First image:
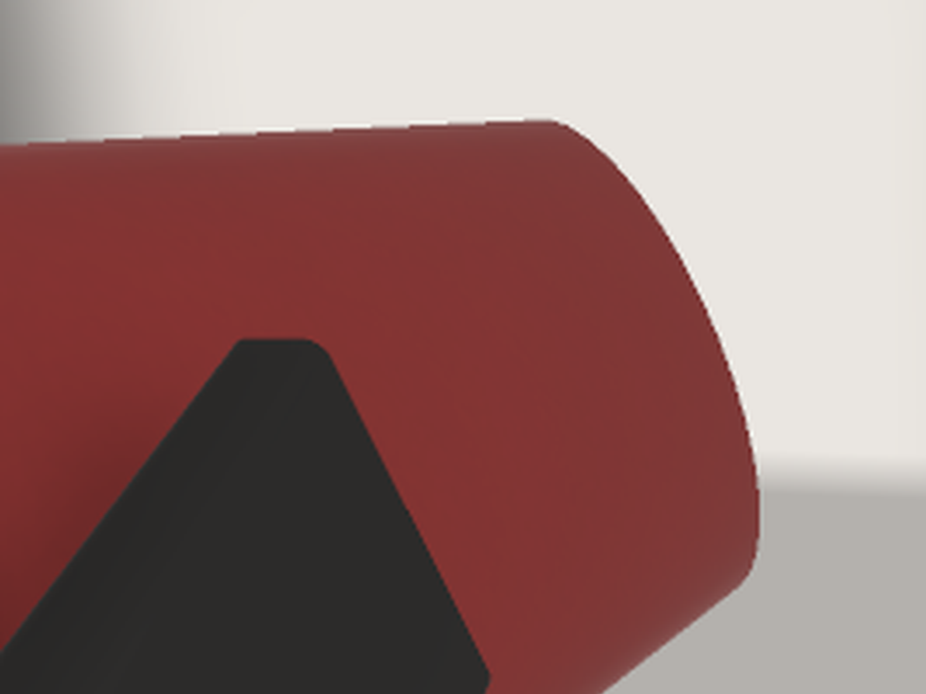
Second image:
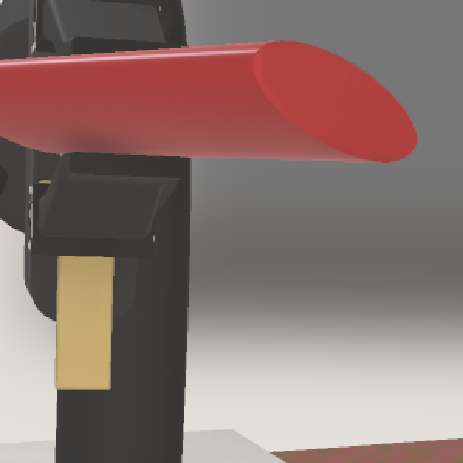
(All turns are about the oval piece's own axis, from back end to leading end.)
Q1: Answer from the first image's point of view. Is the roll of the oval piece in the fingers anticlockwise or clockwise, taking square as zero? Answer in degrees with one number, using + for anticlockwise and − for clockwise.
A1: 17
